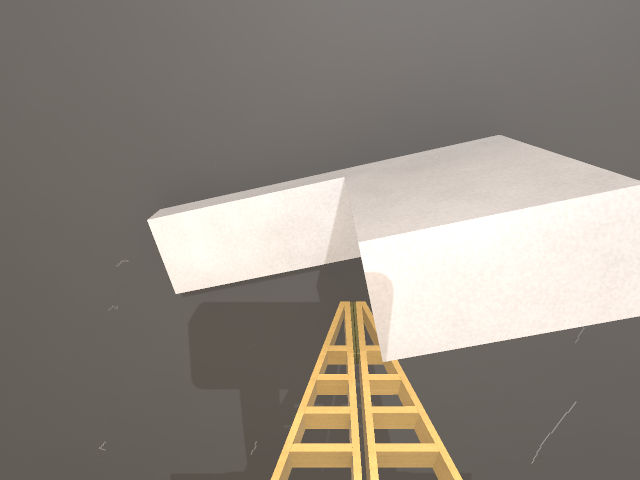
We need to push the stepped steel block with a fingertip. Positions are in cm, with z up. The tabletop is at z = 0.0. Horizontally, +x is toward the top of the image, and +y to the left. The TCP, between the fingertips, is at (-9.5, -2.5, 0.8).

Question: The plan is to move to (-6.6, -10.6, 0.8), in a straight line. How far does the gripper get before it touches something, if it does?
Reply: All the way
